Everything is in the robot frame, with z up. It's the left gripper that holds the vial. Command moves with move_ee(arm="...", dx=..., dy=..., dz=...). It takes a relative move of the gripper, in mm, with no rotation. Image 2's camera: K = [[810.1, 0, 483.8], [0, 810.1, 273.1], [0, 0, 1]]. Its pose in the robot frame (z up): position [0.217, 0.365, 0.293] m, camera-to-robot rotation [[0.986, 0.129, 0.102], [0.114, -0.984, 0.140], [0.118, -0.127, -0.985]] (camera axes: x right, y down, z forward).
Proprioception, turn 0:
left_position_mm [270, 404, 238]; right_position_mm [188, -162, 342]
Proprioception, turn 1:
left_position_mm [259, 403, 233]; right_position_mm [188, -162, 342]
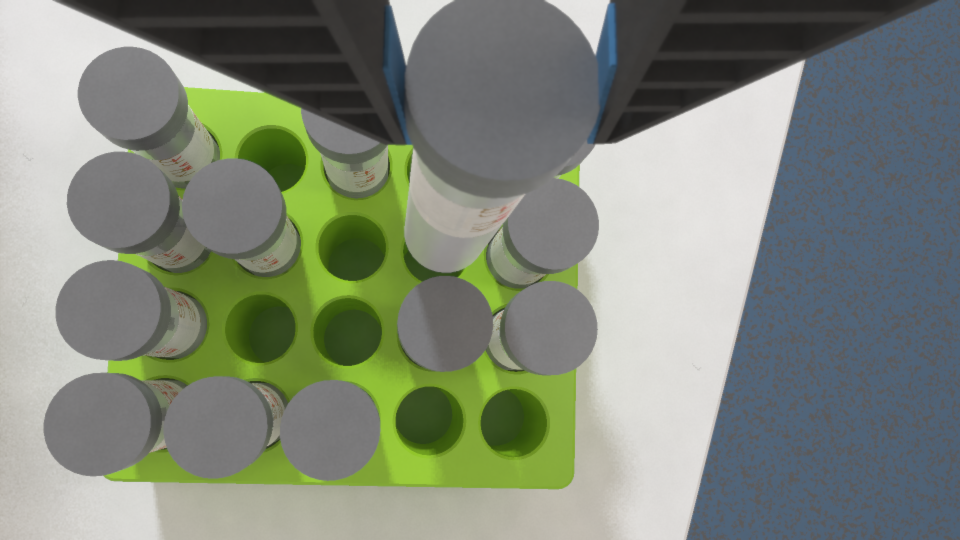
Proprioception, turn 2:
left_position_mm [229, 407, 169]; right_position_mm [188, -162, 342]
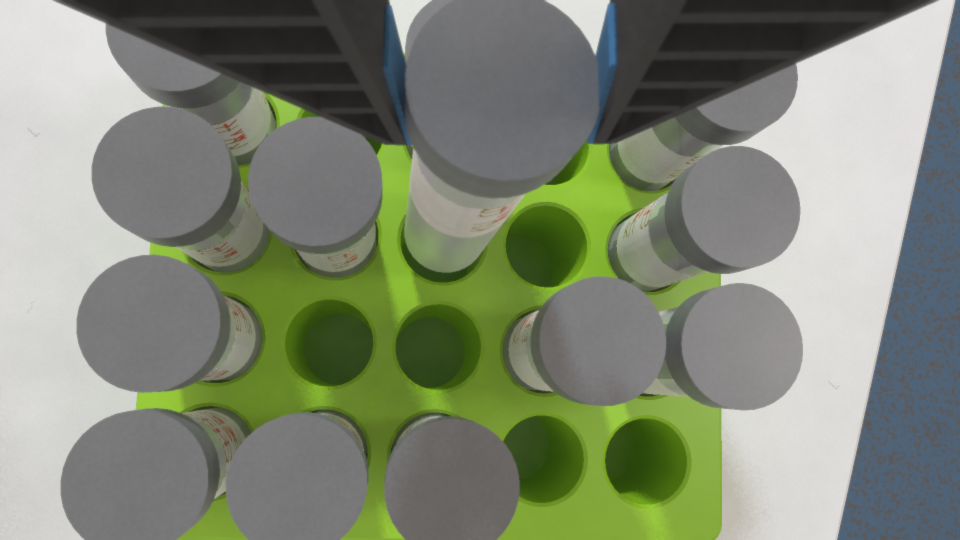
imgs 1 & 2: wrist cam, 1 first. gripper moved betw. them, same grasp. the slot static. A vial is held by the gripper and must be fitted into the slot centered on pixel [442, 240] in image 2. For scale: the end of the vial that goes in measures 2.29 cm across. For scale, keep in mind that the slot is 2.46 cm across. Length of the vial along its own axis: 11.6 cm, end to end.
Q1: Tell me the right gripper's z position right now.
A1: 342
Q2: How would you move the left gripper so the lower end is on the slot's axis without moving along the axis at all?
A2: move_ee(arm="left", dx=0, dy=-1, dz=0)
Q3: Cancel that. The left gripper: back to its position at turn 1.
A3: move_ee(arm="left", dx=30, dy=-4, dz=64)
